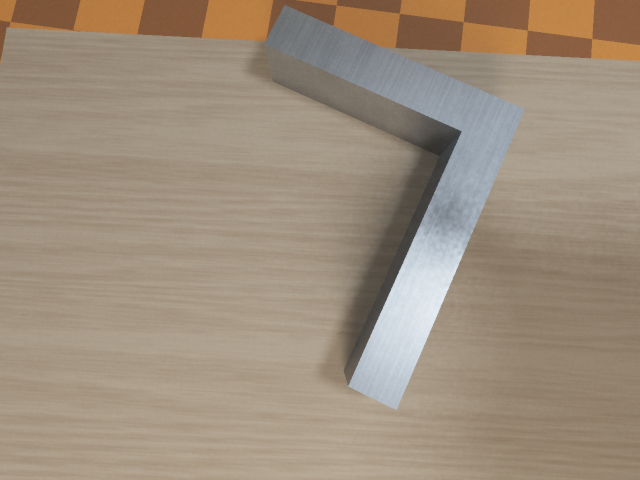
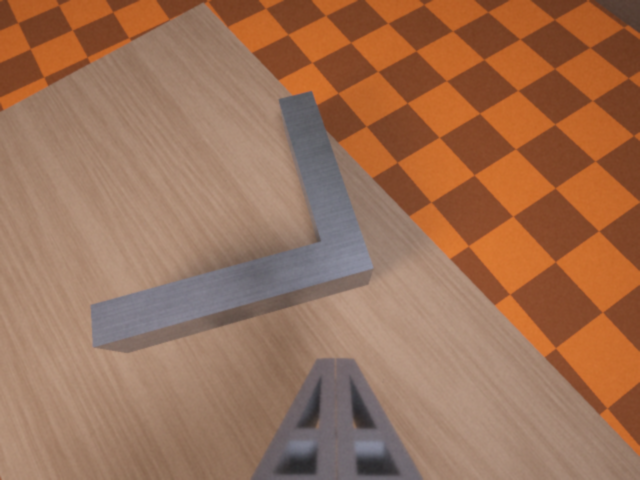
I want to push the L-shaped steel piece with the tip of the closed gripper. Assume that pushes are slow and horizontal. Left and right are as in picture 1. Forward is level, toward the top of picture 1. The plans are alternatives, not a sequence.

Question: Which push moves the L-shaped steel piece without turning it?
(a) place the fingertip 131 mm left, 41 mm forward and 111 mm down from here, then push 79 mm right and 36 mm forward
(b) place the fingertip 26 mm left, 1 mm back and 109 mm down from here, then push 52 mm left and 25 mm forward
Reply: (b)

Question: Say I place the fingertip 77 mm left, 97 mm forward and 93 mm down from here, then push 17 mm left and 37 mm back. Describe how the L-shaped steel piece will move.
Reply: It slides, and turns counterclockwise by about 5° (seen from above).

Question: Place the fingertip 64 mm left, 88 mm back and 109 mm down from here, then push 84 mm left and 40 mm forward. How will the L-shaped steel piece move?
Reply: It slides, and turns clockwise by about 30° (seen from above).
